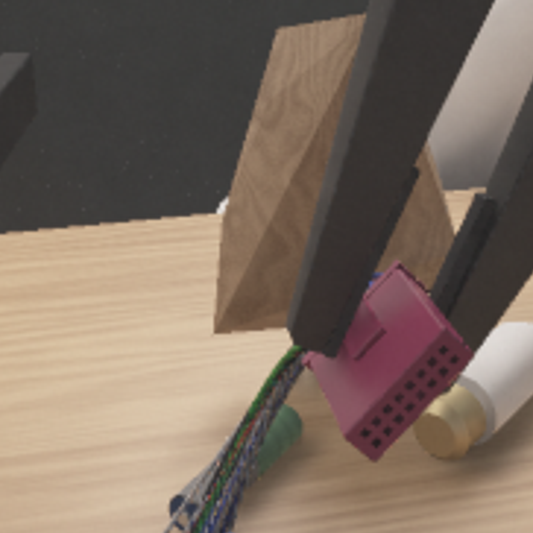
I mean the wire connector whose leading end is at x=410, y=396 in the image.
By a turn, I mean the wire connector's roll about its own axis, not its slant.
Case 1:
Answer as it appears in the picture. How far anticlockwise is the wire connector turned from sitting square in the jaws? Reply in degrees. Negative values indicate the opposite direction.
-20

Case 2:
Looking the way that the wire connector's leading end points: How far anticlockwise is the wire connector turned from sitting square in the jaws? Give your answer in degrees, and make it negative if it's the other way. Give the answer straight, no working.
20

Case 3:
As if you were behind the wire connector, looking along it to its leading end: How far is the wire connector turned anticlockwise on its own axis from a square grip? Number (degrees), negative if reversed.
20

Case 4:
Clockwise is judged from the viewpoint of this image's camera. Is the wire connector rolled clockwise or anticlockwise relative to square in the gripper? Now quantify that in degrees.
Clockwise, 20°
